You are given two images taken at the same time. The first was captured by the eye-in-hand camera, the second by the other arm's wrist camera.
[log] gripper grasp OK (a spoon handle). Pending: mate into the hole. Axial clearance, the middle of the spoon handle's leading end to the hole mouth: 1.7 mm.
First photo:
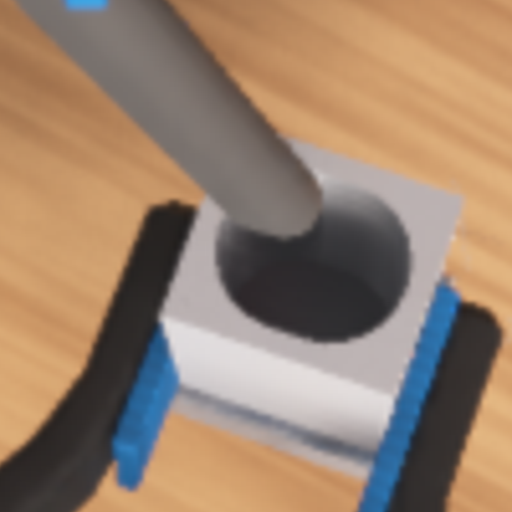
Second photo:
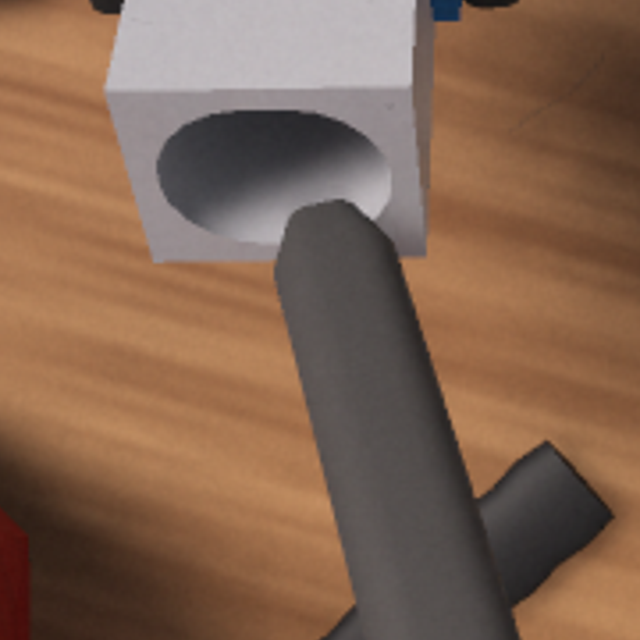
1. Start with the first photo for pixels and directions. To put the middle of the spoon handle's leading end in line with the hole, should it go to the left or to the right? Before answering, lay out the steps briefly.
Leading end at (285, 212), hole at (313, 256)
Gap along the axis ≈ 1.7 mm
Pushed straight in, it lands at (285, 216)
Its miss has a component of 27.3 px to the left
Scale that way ≈ 12.7 px/mm
Offset = 27.3 / 12.7 = 2.1 mm
Answer: right

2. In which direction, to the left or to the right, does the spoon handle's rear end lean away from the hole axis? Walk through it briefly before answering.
Leading end at (285, 212)
30 mm back along its center line: (167, 82)
If it were straight, that would be at (284, 110)
The difference has a component of 117.5 px to the left
At about 15.12 px/mm, that's 117.5 / 15.12 = 7.8 mm
Its rear end leans asin(7.8 / 30) = 15° that way, so its leading end points to the right
Answer: left

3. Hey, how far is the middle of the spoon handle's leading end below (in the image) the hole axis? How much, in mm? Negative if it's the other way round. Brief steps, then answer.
Leading end at (285, 212), hole at (313, 256)
Gap along the axis ≈ 1.7 mm
Pushed straight in, it lands at (285, 216)
Its miss has a component of 39.8 px toward the top of the picture
Scale that way ≈ 12.43 px/mm
Offset = 39.8 / 12.43 = 3.2 mm
Answer: -3.2

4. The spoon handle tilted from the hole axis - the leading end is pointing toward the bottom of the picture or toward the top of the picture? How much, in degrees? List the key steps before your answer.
Leading end at (285, 212)
30 mm back along its center line: (167, 82)
If it were straight, that would be at (284, 110)
The difference has a component of 33.8 px toward the top of the picture
At about 14.7 px/mm, that's 33.8 / 14.7 = 2.3 mm
Its rear end leans asin(2.3 / 30) = 4° that way, so its leading end points toward the bottom of the picture
Answer: down, 4 degrees
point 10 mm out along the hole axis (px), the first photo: (314, 229)
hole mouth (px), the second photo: (274, 179)
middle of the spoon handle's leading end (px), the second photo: (323, 219)
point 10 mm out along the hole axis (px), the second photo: (261, 295)
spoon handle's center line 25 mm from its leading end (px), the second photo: (410, 525)
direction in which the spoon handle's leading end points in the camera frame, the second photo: [-0.28, -0.72, 0.63]
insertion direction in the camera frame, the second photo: [-0.01, -0.76, 0.65]
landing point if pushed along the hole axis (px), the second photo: (324, 201)

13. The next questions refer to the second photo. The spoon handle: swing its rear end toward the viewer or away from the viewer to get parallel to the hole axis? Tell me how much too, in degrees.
away, 4 degrees

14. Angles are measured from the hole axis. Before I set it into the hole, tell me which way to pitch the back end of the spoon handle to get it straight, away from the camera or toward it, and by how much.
Away from the camera by 4°
